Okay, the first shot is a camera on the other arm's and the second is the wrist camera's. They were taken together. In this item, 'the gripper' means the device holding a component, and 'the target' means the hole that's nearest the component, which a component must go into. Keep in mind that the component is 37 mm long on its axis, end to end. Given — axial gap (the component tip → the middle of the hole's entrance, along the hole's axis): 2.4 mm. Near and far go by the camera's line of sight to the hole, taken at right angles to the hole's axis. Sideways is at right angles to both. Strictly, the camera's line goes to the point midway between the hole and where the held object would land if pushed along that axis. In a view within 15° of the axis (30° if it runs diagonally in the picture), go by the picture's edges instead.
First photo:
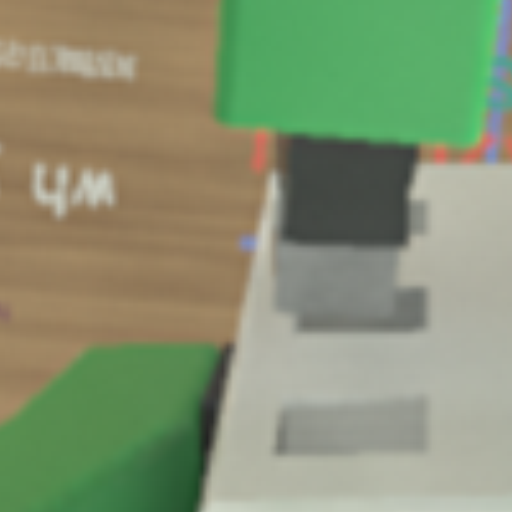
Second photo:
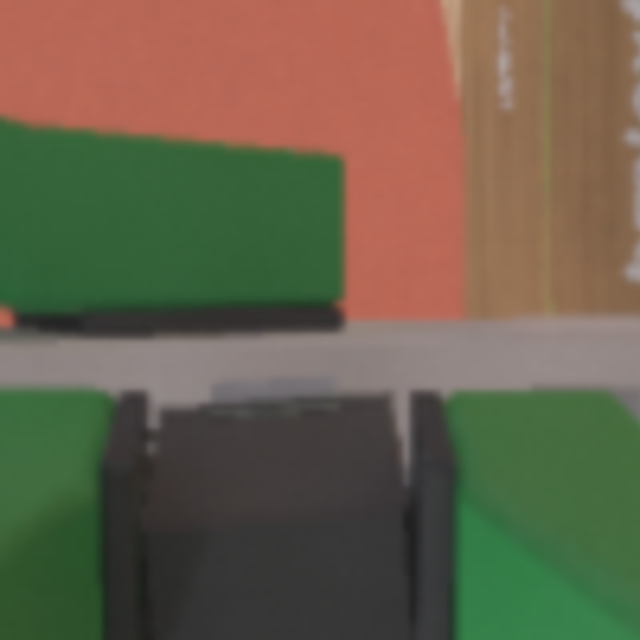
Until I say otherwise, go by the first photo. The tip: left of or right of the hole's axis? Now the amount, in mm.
1.9 mm left
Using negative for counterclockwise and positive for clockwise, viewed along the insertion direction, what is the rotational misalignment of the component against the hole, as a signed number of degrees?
-5°
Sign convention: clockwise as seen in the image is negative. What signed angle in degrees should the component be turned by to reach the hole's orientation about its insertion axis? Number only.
-5
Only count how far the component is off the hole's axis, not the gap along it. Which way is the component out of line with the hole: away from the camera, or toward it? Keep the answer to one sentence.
It is out of line toward the camera.
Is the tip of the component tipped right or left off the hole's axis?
left
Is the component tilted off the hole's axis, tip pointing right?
no
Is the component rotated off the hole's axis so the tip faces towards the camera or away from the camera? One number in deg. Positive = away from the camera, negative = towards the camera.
15
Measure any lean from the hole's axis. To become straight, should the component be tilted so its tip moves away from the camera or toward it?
It should be tilted so its tip moves toward the camera.
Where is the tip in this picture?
[330, 283]
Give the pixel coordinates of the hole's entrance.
[360, 309]
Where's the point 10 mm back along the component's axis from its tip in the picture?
[343, 152]
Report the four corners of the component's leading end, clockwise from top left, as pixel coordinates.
[271, 248], [385, 253], [392, 319], [273, 314]
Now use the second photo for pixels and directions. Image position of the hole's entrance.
[292, 462]
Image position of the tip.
[278, 437]
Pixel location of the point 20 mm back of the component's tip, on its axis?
[278, 514]
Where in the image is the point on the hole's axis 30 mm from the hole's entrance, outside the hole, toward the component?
[439, 517]
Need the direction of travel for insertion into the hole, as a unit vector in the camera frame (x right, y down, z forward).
[-0.21, -0.01, 0.98]
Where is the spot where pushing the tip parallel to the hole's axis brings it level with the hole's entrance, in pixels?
[268, 434]
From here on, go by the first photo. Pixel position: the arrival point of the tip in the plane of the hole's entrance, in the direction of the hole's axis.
[331, 318]
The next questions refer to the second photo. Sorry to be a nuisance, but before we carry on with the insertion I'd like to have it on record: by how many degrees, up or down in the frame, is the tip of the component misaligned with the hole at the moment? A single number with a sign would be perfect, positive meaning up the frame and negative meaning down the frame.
+12°
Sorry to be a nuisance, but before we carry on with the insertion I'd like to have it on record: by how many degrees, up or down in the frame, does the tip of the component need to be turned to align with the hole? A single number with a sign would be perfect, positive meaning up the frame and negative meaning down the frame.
-12°
